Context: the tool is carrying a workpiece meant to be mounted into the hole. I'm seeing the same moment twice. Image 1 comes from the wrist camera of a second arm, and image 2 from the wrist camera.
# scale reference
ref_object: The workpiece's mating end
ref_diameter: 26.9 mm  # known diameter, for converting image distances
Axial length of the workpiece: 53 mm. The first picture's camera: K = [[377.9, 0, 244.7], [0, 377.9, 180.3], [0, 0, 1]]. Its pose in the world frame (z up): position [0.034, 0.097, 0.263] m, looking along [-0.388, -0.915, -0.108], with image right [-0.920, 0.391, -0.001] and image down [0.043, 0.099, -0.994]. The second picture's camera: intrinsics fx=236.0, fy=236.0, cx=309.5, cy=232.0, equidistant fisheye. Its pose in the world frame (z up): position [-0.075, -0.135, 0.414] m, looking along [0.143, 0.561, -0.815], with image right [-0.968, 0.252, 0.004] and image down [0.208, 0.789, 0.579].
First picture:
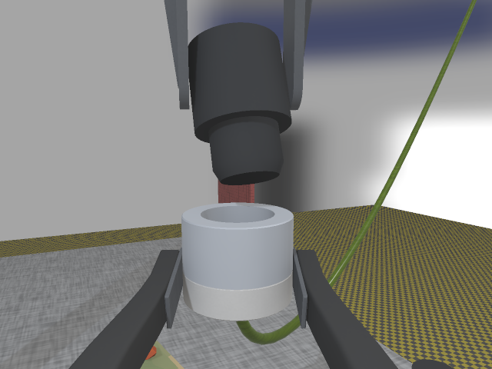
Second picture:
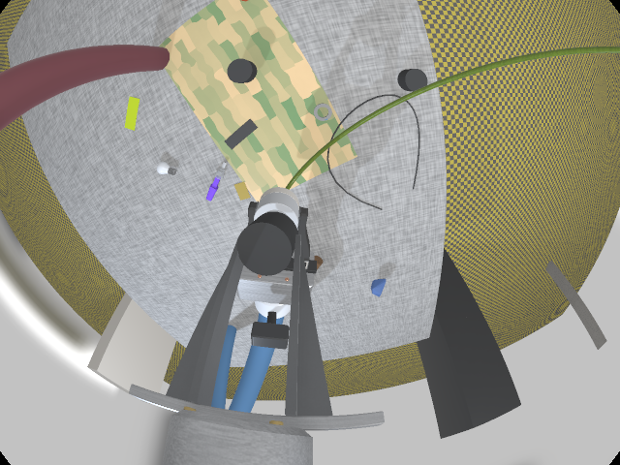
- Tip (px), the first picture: [249, 178]
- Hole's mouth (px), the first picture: [237, 213]
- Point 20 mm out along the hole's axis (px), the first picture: [237, 159]
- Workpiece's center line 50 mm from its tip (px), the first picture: [233, 57]
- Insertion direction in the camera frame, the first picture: [0.00, 0.99, 0.14]
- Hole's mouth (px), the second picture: [275, 222]
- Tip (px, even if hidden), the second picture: [279, 228]
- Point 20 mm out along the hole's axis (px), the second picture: [272, 236]
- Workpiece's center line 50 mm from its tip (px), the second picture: [264, 248]
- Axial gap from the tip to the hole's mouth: 12 mm
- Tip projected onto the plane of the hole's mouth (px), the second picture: [280, 219]
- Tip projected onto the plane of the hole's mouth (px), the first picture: [249, 211]
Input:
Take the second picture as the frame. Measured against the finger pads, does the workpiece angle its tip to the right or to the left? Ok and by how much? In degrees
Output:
Right, 4°
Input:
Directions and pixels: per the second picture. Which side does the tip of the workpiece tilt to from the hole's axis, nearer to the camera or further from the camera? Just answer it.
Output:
Further
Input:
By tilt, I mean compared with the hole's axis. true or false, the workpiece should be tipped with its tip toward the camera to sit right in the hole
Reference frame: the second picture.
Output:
true
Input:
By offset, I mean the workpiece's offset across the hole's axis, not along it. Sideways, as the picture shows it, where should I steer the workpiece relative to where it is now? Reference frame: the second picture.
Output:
Further left
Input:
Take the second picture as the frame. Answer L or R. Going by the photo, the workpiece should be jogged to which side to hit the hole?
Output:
L
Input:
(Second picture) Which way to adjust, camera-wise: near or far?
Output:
Far.
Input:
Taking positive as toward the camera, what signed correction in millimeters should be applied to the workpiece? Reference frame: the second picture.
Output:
-4 mm
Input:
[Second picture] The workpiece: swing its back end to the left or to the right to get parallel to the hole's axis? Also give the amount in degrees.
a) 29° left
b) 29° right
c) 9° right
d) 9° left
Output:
c
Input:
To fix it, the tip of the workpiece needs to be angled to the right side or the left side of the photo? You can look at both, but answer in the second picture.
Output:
It needs to be angled to the left side.
